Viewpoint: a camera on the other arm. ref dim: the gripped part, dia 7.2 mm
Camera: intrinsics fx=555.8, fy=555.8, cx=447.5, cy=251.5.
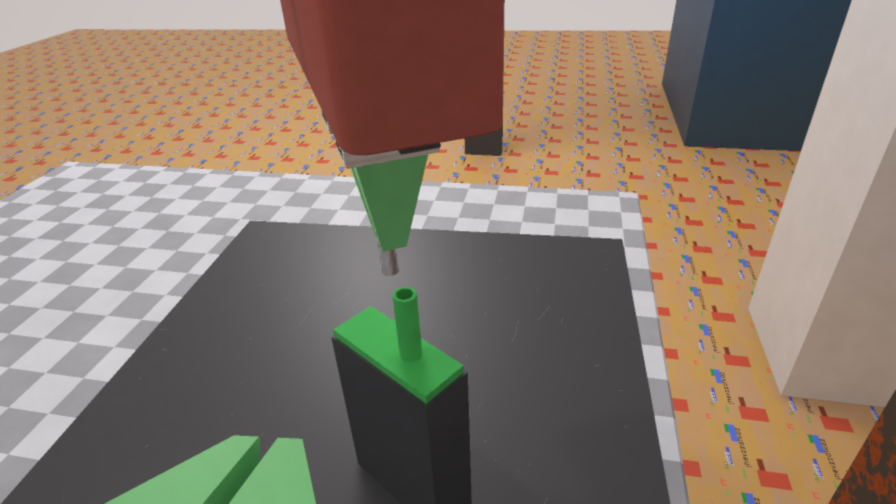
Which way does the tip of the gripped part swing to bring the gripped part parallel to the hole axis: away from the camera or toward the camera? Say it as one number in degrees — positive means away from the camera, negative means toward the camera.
6

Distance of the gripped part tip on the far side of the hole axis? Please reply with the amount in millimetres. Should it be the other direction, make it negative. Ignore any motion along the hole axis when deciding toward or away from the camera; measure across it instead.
-5

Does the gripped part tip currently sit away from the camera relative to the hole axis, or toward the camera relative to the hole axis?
Toward

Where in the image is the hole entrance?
[404, 293]

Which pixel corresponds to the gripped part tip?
[390, 271]

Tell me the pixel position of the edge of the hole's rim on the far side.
[403, 288]

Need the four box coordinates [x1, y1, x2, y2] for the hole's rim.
[395, 288, 413, 299]

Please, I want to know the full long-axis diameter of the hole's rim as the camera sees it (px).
17

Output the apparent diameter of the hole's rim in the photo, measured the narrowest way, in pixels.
10

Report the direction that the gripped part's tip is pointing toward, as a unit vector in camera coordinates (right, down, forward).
[0.08, 0.88, 0.47]

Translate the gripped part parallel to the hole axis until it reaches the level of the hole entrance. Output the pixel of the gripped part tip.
[394, 302]

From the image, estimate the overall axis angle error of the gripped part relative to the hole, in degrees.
6

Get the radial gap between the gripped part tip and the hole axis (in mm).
7
